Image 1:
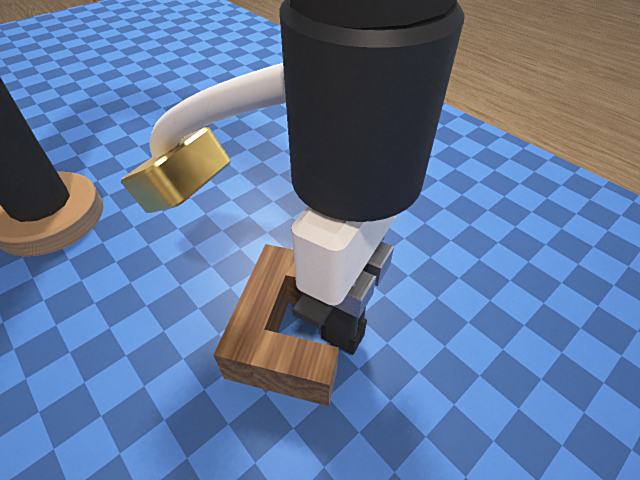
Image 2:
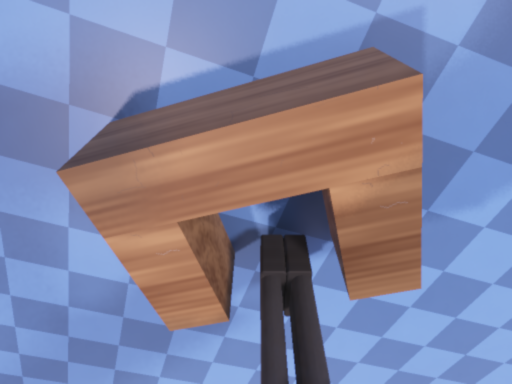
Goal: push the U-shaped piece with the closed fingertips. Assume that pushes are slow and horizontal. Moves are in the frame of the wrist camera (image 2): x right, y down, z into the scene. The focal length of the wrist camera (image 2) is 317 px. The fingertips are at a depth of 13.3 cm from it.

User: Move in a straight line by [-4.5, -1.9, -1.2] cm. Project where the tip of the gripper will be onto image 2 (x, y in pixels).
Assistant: [165, 212]

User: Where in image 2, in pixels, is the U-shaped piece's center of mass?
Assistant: [256, 190]

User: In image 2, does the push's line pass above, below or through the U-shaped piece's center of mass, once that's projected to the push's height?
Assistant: Below it

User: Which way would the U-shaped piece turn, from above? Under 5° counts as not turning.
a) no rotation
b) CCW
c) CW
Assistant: c

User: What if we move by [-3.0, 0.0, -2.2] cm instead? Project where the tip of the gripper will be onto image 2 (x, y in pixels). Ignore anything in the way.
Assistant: [201, 269]

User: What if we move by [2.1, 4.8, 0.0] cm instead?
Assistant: [332, 372]

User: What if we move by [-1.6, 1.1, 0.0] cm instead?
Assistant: [243, 282]
